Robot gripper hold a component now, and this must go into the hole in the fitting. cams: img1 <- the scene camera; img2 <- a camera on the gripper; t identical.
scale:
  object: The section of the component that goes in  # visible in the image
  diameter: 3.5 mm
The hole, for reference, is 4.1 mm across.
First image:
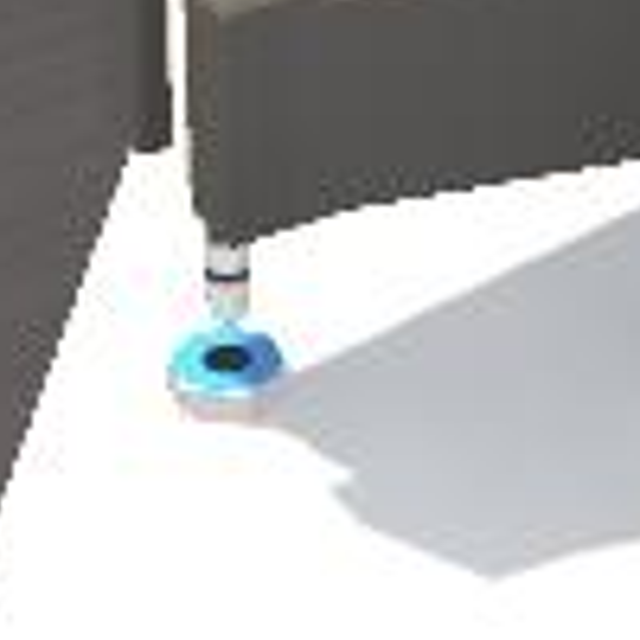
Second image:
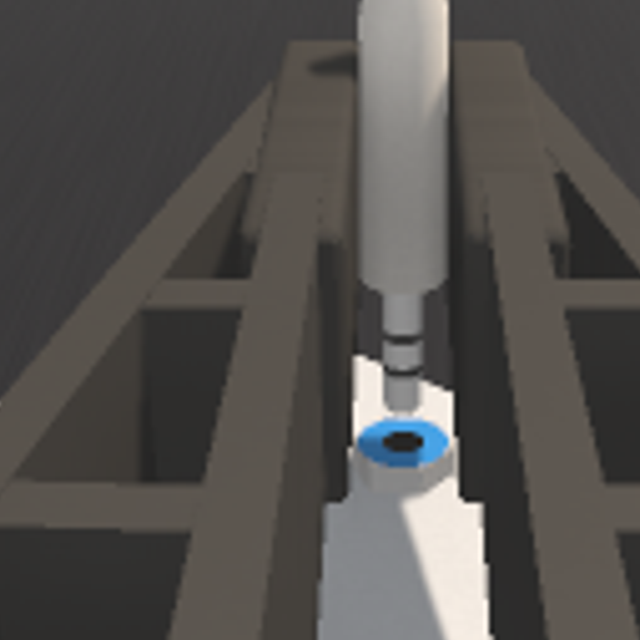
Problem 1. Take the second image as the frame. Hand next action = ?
It's lined up and straight, so slide it straight in.
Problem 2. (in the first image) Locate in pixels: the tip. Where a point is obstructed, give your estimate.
(229, 316)
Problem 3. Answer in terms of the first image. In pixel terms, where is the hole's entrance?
(226, 359)
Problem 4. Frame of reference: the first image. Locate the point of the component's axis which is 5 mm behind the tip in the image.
(227, 263)
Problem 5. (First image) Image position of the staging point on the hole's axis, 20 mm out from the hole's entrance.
(221, 144)
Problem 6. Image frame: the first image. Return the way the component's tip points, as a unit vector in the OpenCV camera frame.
[0.05, 0.76, 0.65]
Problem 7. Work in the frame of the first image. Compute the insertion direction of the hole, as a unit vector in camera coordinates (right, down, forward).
[0.04, 0.76, 0.65]
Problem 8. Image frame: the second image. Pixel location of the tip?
(402, 408)
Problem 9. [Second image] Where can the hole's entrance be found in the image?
(402, 442)
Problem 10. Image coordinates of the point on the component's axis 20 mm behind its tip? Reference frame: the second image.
(403, 215)
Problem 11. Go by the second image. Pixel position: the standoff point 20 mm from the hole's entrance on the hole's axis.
(402, 254)
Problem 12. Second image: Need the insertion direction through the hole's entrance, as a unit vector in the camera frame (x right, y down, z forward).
[-0.01, 0.92, 0.38]
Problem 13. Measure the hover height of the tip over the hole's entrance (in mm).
4.0 mm
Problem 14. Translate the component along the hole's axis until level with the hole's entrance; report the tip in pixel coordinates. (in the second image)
(402, 443)
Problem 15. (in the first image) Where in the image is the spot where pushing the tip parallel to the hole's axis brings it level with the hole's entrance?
(230, 358)
